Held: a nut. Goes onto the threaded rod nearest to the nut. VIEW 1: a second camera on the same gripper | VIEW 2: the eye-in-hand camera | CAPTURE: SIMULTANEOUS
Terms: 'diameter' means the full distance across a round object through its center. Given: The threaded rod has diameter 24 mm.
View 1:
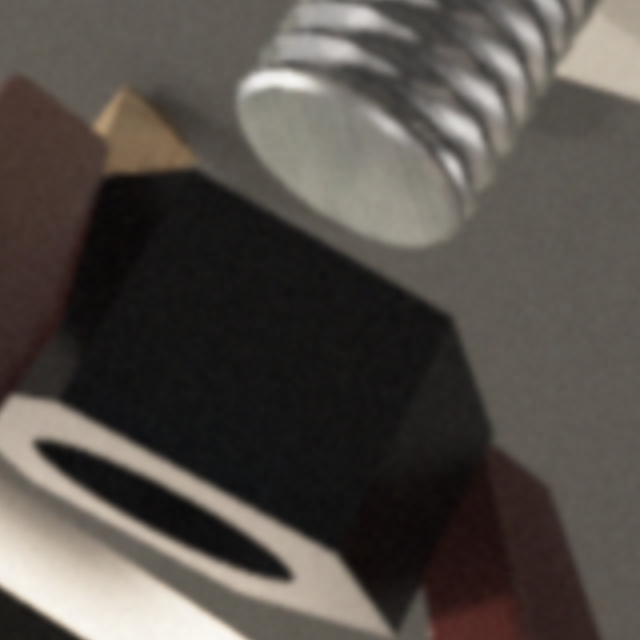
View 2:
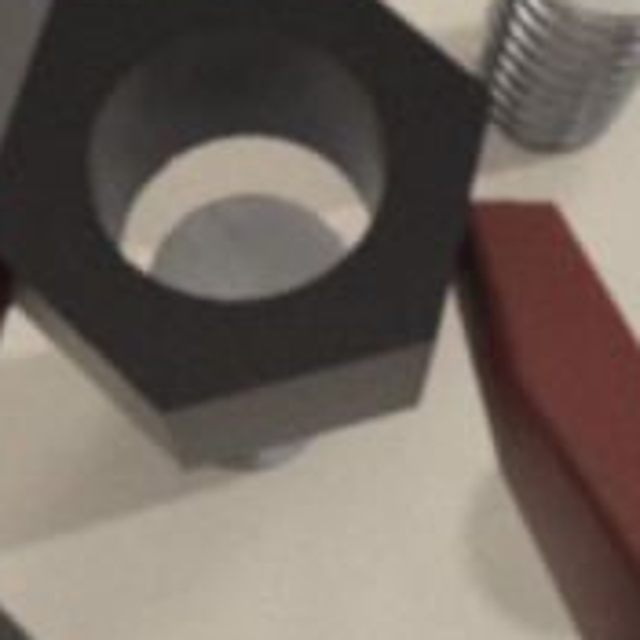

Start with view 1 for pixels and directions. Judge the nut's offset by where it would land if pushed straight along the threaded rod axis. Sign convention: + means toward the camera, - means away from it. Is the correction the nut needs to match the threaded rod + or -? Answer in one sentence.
The correction is -.
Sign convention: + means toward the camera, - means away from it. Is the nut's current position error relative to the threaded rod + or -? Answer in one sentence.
The error is +.
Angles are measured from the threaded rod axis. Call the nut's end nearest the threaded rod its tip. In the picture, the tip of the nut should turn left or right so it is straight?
right
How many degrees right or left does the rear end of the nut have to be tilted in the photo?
4° left.
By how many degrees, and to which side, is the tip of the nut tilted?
4° to the left
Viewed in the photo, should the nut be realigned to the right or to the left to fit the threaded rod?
Left
